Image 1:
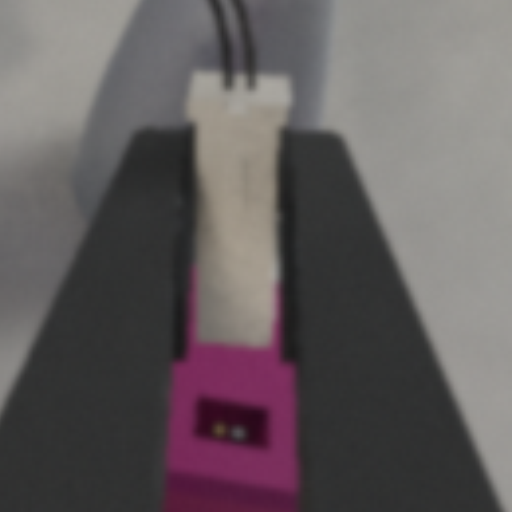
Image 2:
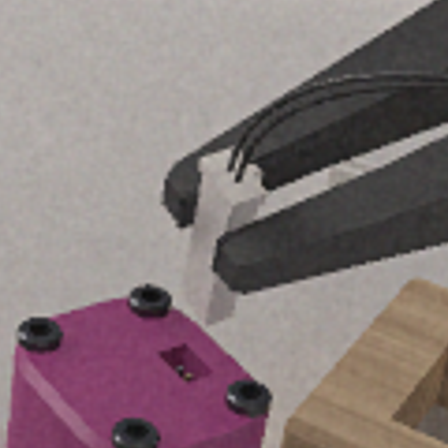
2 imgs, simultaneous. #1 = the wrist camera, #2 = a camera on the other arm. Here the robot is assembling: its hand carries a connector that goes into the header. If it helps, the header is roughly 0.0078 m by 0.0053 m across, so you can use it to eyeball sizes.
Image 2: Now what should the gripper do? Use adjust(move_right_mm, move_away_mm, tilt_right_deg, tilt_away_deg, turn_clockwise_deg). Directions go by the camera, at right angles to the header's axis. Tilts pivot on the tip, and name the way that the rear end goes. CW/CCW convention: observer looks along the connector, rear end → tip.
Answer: adjust(-1.4, 2.5, -1, 16, -5)
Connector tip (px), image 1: [235, 331]
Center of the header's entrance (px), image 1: [232, 422]
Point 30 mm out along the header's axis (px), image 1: [312, 212]
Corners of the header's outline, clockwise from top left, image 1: [196, 394], [270, 408], [269, 450], [193, 437]
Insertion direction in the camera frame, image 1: [-0.24, 0.78, 0.58]
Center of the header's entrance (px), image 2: [186, 363]
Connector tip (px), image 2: [206, 305]
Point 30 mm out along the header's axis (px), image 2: [215, 187]
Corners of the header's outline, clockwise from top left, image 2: [156, 353], [185, 343], [216, 373], [186, 383]
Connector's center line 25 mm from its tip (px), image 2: [231, 184]
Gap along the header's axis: 13 mm
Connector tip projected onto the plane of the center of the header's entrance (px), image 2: [193, 375]
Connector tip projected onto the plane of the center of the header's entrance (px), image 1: [205, 412]
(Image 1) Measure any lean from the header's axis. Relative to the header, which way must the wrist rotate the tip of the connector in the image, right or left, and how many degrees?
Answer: Left, 15 degrees
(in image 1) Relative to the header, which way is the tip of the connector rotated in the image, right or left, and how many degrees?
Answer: Right, 15 degrees
